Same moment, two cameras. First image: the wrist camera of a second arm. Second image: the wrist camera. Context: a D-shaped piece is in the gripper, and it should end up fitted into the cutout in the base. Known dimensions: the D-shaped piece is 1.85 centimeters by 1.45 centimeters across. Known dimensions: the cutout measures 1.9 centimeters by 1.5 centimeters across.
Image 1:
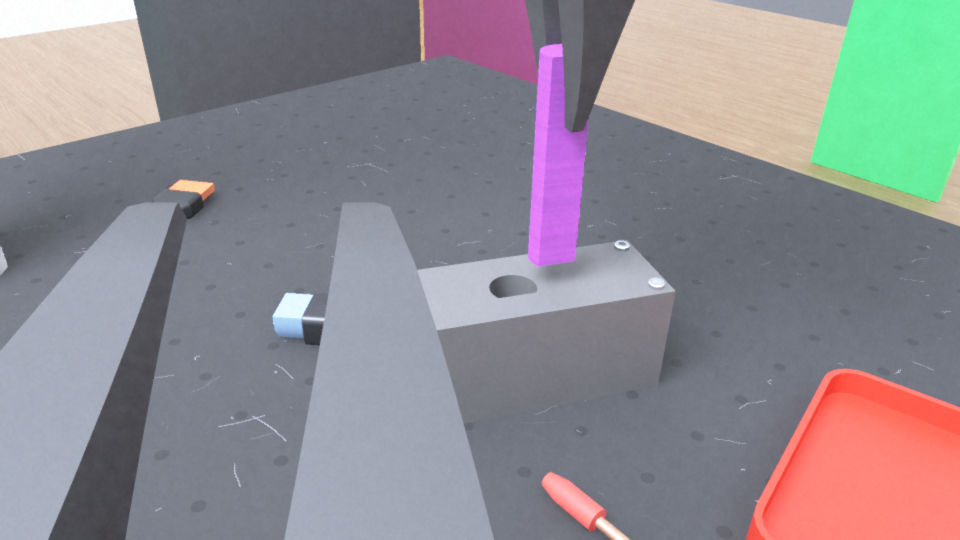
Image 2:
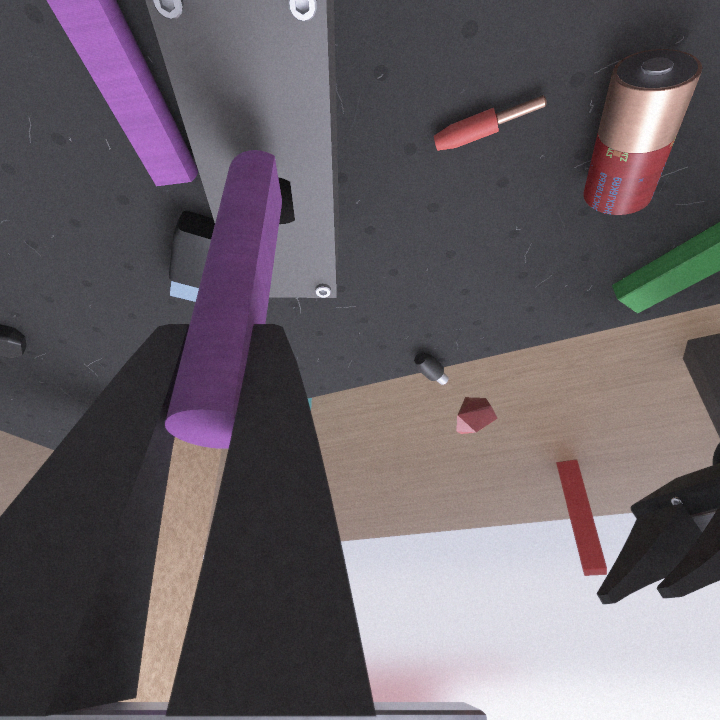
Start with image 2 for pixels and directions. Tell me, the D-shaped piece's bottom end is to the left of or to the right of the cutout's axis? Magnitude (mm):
Left, 5.8 mm
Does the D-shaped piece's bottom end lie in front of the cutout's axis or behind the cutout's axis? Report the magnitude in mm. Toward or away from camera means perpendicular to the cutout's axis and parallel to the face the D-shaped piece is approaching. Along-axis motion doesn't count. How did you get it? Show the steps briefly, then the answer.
Image 2: tip at [260, 179], cutout at [276, 201]
Image 1: tip at [551, 257], cutout at [513, 287]
Let g be the gap along the axis, d the offset away from image 2's camera, and s the offset to the right in image 2
s ≈ -5.8 mm
In image 2 it looks -5.1 mm out along the axis: 0.62 g + 0.78 d + 0.02 s = -5.1
In image 1 it looks 12.8 mm out along the axis: 0.84 g - 0.04 d - 0.55 s = 12.8
Solving: g = 10.7 mm, d = -14.9 mm
So: In front, 14.9 mm
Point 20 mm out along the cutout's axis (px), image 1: [515, 243]
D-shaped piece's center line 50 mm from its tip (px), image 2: [236, 311]
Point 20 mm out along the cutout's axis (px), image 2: [270, 243]
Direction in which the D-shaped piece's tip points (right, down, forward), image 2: [0.00, -0.84, 0.54]
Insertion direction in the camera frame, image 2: [0.00, -0.84, 0.54]
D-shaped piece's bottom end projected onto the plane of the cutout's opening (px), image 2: [264, 157]
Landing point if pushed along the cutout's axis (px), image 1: [549, 280]
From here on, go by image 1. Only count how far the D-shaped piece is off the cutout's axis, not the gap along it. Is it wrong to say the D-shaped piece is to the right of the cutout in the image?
No
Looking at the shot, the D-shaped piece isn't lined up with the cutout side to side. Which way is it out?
Right
